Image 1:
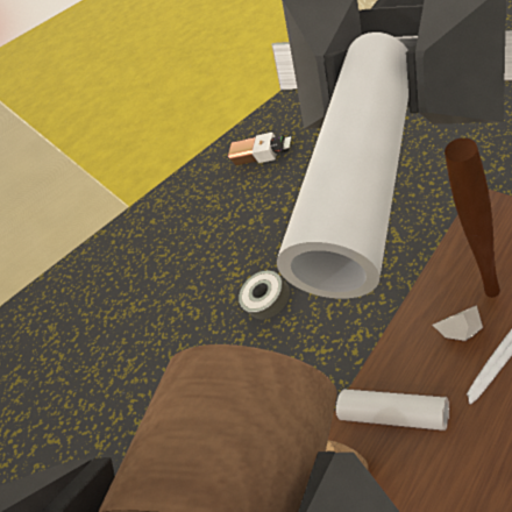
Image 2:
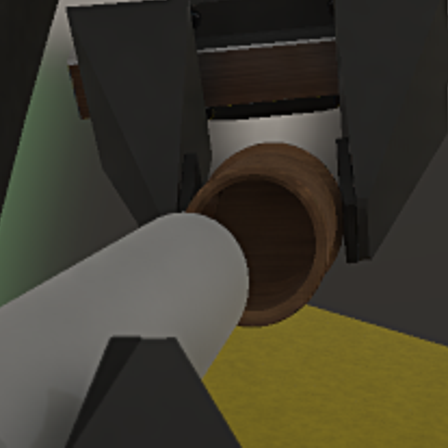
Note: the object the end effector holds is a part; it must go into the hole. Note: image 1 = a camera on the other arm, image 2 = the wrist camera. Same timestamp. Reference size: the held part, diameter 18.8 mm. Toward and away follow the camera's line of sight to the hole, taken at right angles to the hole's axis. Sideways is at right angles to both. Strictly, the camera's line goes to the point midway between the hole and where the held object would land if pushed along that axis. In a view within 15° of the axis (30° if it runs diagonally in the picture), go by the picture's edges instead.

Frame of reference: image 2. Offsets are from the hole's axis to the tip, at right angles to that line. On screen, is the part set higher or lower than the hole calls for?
lower
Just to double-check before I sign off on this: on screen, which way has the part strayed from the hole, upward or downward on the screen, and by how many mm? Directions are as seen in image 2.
Downward, 0.7 mm
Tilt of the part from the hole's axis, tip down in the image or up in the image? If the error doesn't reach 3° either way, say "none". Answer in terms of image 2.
none
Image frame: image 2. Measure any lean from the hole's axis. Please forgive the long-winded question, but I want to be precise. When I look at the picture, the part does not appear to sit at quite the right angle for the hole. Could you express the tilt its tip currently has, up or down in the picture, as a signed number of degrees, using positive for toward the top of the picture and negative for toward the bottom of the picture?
-2.1°
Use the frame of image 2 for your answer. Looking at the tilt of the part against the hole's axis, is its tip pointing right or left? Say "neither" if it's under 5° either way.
neither
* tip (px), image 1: (328, 272)
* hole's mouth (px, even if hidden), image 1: (256, 380)
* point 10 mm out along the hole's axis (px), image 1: (275, 322)
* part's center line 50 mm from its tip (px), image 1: (369, 107)
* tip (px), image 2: (181, 284)
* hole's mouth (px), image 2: (253, 245)
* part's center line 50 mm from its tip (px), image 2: (28, 430)
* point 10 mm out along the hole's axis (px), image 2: (242, 260)
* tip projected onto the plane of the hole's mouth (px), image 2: (212, 249)
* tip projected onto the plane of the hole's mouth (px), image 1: (299, 383)
